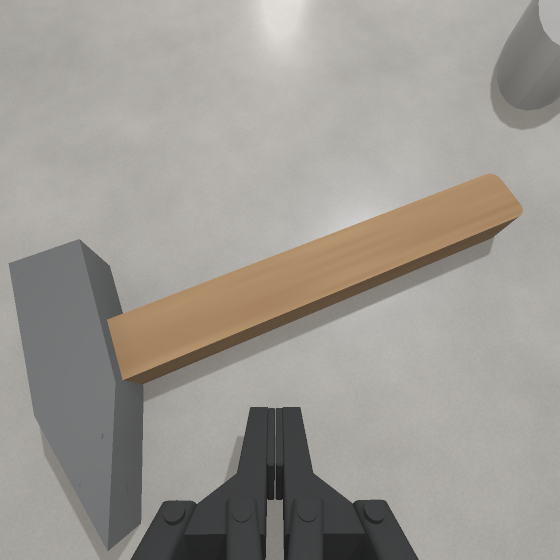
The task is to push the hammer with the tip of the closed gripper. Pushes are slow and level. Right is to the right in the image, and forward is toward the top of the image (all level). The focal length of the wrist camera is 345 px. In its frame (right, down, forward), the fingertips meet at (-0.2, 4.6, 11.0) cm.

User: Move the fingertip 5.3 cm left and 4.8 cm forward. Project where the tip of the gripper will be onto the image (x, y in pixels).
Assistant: (132, 283)

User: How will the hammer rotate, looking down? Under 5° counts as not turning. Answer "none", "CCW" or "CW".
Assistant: CCW

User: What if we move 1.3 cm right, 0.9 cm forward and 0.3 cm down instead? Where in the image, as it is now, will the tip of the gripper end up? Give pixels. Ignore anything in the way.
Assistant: (314, 396)

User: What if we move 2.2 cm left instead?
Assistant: (207, 424)
